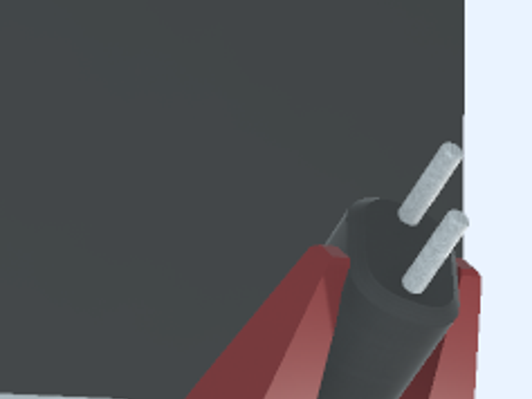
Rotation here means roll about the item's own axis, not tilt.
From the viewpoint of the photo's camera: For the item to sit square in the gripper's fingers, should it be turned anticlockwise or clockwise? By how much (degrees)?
anticlockwise, 23°
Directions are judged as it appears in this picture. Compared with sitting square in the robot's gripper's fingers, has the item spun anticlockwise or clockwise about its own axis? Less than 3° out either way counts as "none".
clockwise
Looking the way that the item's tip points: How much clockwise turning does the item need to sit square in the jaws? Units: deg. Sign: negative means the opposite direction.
23
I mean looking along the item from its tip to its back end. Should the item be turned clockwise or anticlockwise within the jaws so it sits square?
anticlockwise
